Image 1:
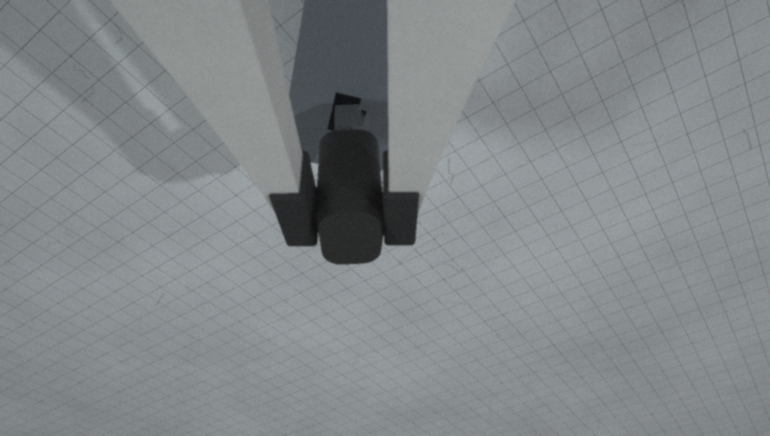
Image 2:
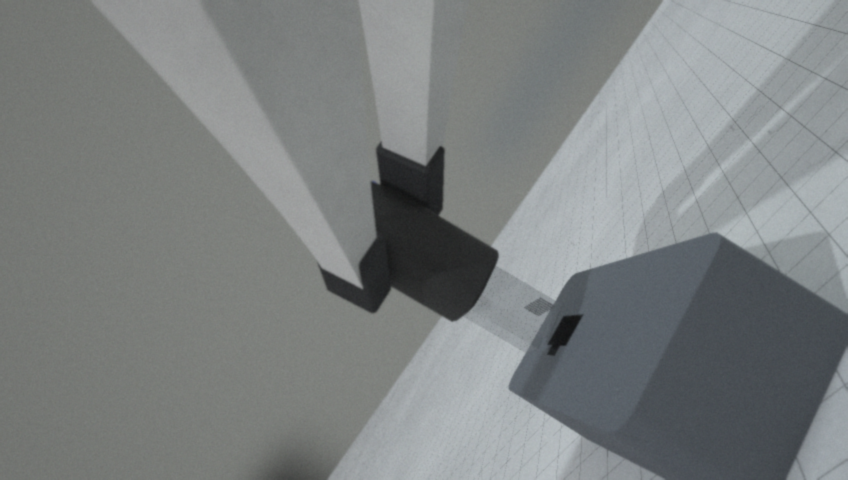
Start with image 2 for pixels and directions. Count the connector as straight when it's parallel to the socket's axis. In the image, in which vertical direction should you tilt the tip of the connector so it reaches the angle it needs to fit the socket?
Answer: Down
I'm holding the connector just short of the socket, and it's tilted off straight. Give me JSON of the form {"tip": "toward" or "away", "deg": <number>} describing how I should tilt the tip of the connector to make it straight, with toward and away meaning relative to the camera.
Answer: {"tip": "toward", "deg": 3.5}
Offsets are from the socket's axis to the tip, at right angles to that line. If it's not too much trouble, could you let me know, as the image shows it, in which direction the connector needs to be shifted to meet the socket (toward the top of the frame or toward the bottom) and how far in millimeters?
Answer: Toward the top of the frame, 2 mm
